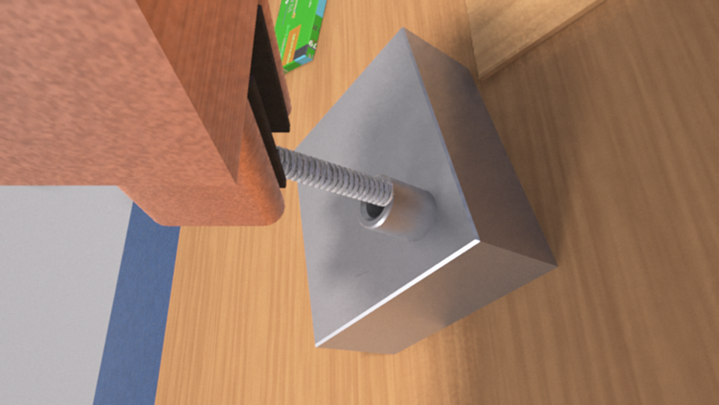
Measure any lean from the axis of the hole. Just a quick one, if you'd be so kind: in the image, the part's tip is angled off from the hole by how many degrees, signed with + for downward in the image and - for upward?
-2°
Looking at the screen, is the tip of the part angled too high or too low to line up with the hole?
Too high
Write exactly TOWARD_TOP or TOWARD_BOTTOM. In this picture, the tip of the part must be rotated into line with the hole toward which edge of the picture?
TOWARD_BOTTOM
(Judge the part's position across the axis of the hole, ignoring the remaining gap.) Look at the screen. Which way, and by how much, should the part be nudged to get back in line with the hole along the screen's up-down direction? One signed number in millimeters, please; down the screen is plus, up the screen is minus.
+2.0 mm
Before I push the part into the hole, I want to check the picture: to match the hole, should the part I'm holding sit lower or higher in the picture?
lower
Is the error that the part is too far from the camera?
No
